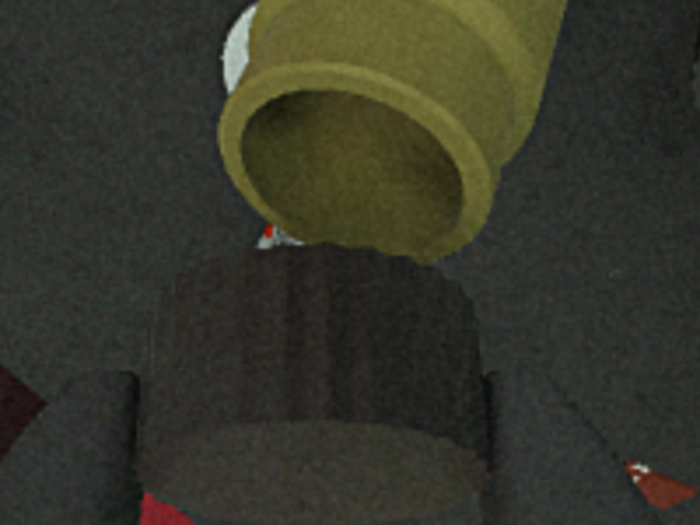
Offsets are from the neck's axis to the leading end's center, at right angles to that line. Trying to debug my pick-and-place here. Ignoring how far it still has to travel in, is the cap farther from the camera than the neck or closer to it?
Farther
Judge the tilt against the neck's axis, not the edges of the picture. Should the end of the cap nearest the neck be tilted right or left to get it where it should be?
right
